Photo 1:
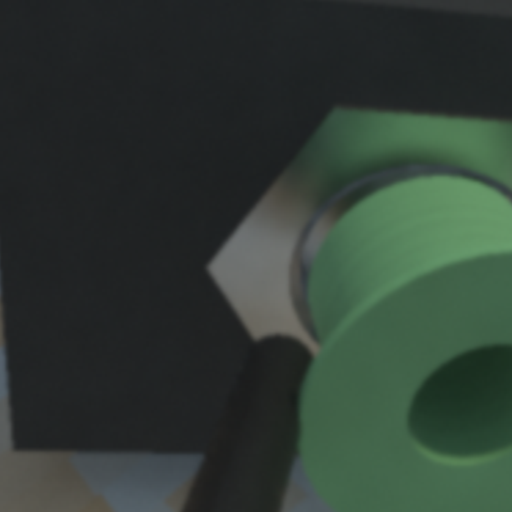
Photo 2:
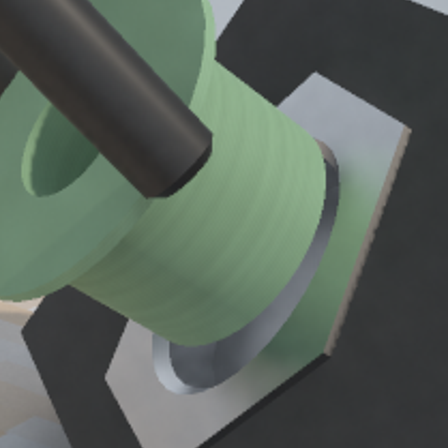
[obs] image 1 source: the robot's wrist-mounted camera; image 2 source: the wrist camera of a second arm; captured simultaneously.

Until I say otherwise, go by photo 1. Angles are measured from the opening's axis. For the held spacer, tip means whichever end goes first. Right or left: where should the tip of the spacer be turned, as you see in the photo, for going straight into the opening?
right
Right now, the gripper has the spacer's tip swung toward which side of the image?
Left
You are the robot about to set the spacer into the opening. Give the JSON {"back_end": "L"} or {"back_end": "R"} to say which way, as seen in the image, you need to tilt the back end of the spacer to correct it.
{"back_end": "L"}
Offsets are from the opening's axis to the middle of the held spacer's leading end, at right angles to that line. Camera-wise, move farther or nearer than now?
Farther
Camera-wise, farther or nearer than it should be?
Nearer
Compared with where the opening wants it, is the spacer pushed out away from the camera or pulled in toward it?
Pulled in
